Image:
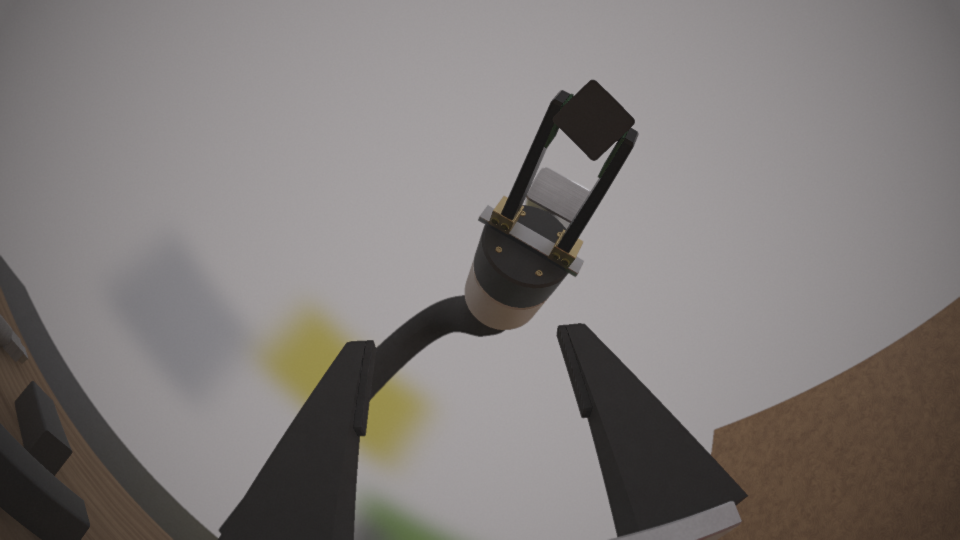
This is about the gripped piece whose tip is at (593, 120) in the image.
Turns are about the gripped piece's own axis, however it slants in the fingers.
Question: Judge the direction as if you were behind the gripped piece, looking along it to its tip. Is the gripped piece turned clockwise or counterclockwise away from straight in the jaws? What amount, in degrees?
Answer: counterclockwise, 17°

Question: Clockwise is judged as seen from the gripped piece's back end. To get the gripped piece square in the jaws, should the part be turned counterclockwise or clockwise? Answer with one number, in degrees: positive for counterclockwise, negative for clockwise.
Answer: -17

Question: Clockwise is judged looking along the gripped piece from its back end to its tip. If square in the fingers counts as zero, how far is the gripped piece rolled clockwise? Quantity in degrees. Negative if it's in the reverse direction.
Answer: -17

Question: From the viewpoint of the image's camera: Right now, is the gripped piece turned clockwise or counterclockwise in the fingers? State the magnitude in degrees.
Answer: clockwise, 17°

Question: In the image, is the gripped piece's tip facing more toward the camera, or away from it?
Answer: toward
